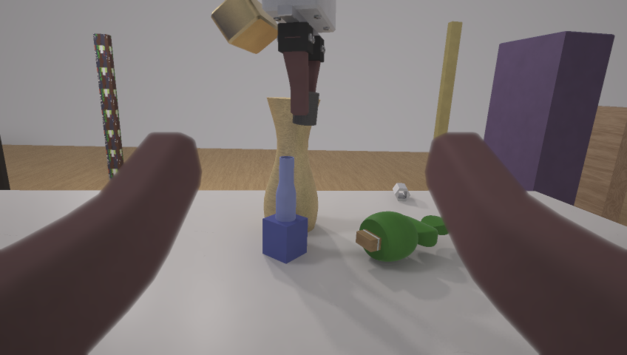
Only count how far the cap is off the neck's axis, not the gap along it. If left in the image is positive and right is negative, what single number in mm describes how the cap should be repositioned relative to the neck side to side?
+12.3 mm
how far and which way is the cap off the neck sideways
12.3 mm right
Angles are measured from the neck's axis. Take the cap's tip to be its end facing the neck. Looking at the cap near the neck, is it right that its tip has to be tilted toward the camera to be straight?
Yes
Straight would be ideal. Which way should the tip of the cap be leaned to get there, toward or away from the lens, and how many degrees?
Toward the lens, 4.2°
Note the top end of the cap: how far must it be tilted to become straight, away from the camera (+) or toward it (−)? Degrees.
4.2°
